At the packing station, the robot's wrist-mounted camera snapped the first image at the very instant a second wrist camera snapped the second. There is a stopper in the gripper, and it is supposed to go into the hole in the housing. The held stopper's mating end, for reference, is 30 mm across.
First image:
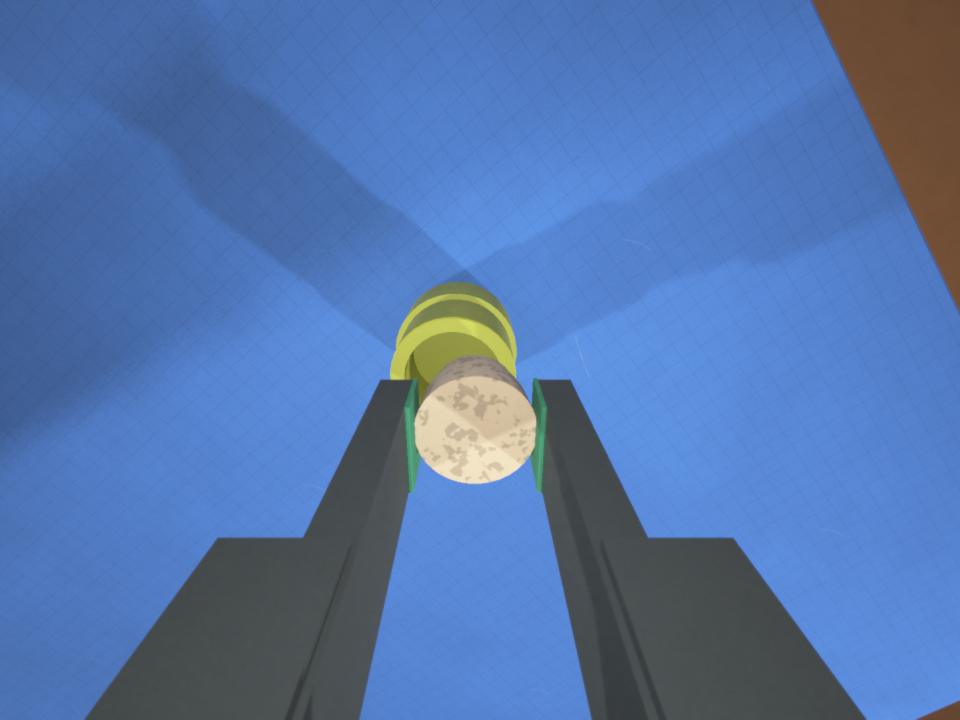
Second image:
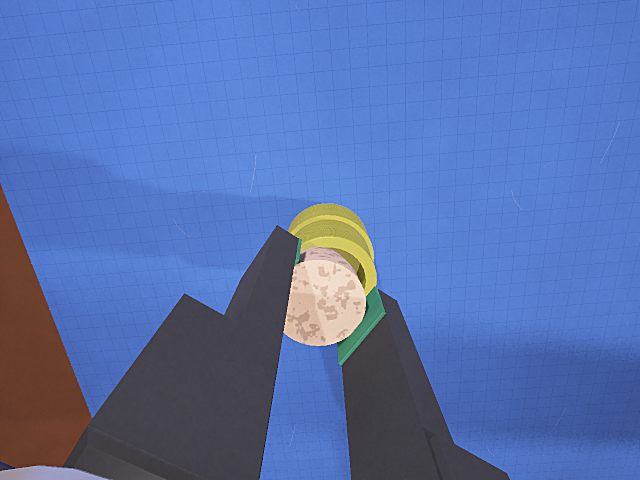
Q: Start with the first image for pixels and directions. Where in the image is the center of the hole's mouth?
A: (453, 378)
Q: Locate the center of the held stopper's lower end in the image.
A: (474, 392)
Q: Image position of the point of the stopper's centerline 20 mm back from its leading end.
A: (475, 427)
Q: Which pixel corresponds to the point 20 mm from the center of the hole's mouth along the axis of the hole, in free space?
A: (449, 406)
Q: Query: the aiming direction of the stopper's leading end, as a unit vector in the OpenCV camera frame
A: [-0.02, -0.37, 0.93]
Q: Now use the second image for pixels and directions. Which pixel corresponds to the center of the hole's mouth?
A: (328, 281)
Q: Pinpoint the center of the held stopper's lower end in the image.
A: (318, 276)
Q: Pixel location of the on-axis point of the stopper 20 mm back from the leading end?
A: (318, 300)
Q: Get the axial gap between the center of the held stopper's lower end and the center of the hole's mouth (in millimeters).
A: 6.4 mm
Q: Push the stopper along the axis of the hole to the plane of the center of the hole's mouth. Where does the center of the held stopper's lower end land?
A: (318, 270)
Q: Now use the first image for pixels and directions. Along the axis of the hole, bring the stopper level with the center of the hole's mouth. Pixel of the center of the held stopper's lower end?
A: (474, 384)
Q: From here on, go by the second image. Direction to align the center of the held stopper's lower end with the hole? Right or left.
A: right
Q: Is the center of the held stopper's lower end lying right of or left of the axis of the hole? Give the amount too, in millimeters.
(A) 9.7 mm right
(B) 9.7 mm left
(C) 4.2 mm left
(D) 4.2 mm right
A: C
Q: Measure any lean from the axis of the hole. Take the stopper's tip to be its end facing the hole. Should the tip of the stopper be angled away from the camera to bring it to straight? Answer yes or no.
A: no
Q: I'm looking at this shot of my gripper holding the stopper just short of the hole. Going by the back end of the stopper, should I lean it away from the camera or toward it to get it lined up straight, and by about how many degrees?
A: Away from the camera, 2°
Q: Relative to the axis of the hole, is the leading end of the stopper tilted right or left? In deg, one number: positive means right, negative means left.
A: 0
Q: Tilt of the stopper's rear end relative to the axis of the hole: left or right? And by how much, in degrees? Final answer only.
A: 0°
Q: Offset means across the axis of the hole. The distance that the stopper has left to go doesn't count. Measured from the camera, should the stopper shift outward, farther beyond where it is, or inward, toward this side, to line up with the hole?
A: Outward
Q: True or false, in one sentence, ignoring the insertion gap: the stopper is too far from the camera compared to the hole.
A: False, it is not too far from the camera.
